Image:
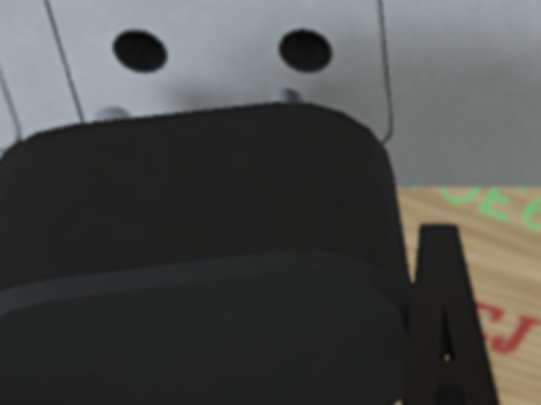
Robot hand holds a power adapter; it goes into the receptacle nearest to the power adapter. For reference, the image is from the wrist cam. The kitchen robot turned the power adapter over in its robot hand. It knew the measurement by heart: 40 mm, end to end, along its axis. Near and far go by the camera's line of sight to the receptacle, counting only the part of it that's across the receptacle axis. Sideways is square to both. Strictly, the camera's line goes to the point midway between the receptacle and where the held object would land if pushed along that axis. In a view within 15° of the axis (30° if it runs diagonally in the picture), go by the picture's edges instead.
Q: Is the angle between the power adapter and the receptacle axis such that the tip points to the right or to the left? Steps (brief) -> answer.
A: Tip at (200, 109)
30 mm back along its center line: (195, 299)
If it were straight, that would be at (136, 302)
The difference has a component of 54.1 px to the right
At about 10.85 px/mm, that's 54.1 / 10.85 = 5.0 mm
Its rear end leans asin(5.0 / 30) = 10° that way, so its tip points to the left
So: Left

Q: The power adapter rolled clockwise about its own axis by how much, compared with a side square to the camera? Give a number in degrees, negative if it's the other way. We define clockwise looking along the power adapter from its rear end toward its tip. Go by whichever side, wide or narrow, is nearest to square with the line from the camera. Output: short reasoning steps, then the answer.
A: Across its tip, its midline runs from (95, 121) to (302, 98)
Square to the camera, that would run from (93, 105) to (303, 113)
So it's rolled about 11° anticlockwise
So: -11

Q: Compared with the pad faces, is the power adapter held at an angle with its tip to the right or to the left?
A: Left

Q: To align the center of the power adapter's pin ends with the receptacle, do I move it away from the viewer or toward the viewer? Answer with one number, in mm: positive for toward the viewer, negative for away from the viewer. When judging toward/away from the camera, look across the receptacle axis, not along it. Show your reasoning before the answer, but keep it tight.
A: Tip at (200, 109), receptacle at (222, 51)
Gap along the axis ≈ 5.1 mm
Pushed straight in, it lands at (209, 83)
Its miss has a component of 34.6 px away from the viewer
Scale that way ≈ 6.8 px/mm
Offset = 34.6 / 6.8 = 5.1 mm
So: 5.1

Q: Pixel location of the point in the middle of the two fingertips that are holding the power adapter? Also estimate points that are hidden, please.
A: (202, 244)

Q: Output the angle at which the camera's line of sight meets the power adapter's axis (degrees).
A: 37°

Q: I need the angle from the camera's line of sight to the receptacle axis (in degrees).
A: 37°

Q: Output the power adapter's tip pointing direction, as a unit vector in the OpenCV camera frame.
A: [-0.18, -0.64, 0.75]
